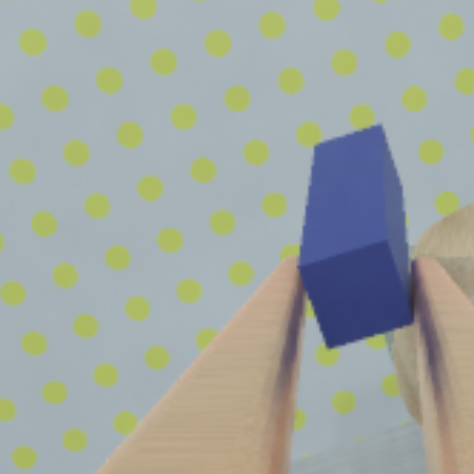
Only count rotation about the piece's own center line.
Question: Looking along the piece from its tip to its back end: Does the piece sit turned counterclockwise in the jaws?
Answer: no
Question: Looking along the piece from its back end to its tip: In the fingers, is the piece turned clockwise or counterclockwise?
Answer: counterclockwise
